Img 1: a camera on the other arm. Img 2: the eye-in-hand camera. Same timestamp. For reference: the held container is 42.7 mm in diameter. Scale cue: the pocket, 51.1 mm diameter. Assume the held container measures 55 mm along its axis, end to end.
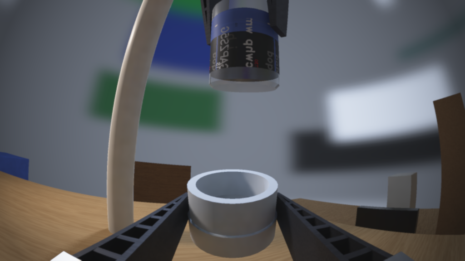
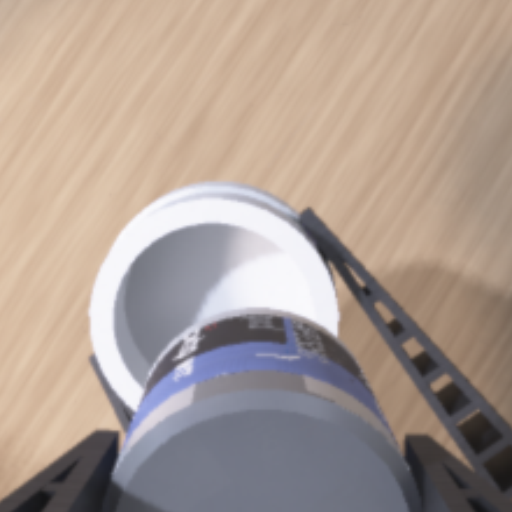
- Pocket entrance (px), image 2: (213, 323)

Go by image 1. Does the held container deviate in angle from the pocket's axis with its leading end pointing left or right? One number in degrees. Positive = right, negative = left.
-1
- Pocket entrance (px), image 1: (232, 182)
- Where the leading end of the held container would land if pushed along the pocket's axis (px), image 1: (243, 187)
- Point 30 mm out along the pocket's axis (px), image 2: (206, 353)

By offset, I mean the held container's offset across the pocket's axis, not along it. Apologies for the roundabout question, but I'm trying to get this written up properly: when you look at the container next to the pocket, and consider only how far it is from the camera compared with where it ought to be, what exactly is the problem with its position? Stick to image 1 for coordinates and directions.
It's too close to the camera

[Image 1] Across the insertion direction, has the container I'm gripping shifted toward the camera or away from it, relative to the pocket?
It has shifted toward the camera.
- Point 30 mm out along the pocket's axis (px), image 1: (232, 140)
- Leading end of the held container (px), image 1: (244, 88)
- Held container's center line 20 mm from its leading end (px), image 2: (258, 454)
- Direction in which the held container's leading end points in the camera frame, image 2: [0.01, 0.01, 1.00]
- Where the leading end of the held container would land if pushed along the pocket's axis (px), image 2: (257, 336)
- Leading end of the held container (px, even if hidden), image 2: (256, 416)
